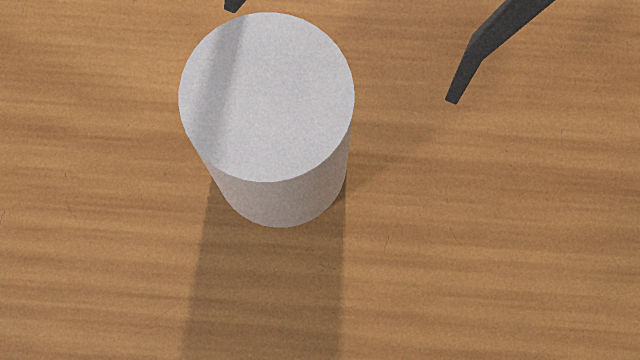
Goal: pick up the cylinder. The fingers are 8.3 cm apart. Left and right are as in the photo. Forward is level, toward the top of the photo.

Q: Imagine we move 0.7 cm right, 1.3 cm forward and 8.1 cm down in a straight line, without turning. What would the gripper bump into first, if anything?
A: Nothing
